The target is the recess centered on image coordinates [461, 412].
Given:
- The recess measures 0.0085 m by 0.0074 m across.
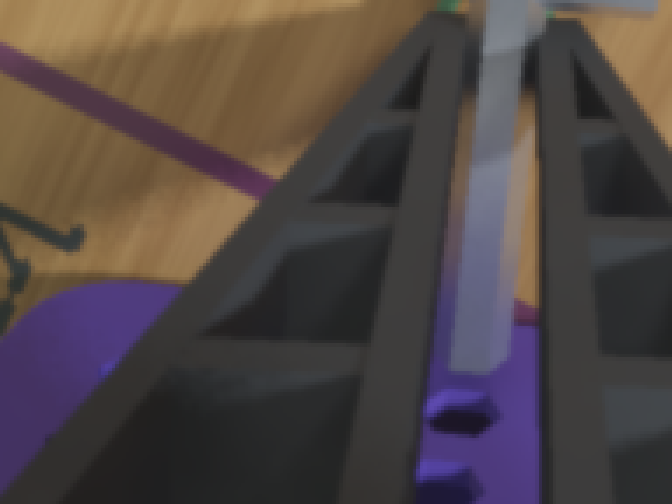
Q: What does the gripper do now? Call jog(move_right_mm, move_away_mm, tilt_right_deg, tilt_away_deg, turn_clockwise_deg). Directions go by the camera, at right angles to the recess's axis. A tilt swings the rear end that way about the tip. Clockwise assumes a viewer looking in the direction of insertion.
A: jog(-0.6, -6.6, -3, -2, 7)
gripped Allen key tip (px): (470, 358)
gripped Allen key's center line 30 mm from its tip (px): (499, 82)
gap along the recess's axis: 1.8 mm
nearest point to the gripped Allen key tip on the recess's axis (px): (462, 395)
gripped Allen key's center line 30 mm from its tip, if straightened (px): (484, 85)
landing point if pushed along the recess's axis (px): (469, 374)
